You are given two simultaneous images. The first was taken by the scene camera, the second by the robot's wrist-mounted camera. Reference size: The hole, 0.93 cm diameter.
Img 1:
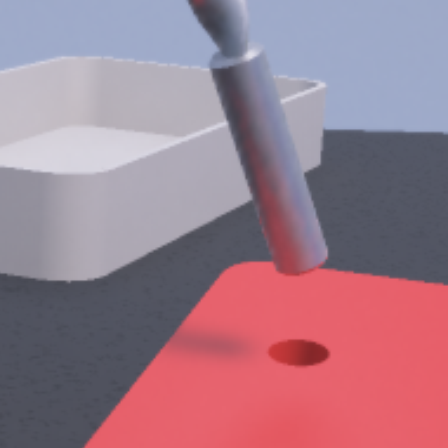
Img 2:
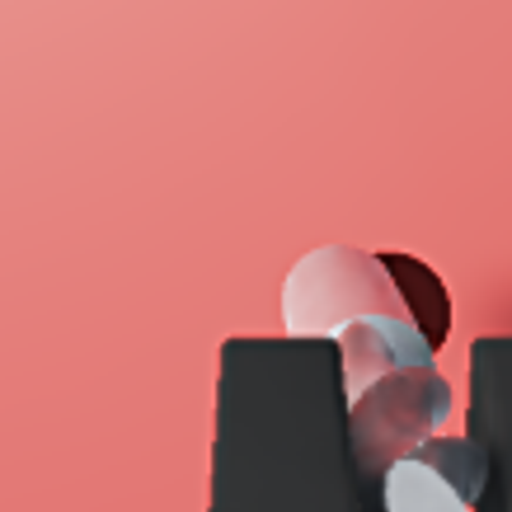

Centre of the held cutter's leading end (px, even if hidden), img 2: [338, 299]

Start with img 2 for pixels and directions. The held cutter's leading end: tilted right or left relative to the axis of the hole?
Left

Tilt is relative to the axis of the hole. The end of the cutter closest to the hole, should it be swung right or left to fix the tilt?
It should be swung right.
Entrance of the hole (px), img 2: [391, 312]
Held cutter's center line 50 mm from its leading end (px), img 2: [394, 433]

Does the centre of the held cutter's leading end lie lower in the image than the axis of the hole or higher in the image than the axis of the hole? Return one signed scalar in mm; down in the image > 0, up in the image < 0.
-3

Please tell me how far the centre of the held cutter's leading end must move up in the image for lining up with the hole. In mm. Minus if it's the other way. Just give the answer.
-3
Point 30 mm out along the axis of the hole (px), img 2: [282, 383]
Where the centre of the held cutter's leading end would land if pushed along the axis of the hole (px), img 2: [391, 267]
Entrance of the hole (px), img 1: [298, 352]
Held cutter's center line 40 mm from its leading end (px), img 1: [220, 8]
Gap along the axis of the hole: 16 mm
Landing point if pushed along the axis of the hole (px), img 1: [299, 362]
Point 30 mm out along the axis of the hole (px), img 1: [306, 164]
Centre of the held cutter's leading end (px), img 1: [303, 265]
